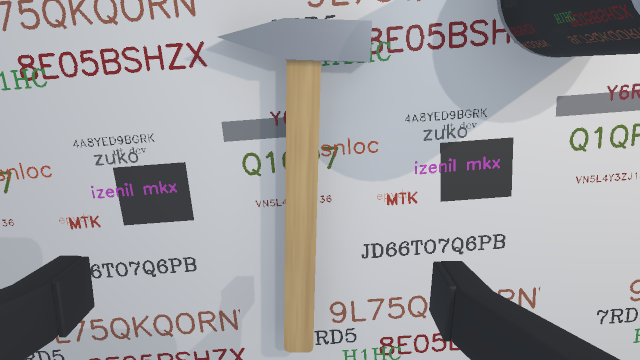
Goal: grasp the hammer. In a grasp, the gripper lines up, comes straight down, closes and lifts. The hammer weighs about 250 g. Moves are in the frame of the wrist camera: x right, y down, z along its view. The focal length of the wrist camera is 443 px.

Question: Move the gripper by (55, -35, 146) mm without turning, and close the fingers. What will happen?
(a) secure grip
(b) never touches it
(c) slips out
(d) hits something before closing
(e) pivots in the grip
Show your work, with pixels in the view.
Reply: Open fingertips: (311, 165) and (462, 168)
Their height above the table: 9 mm
Way in: a finger hits the hammer at (311, 156).
Answer: d
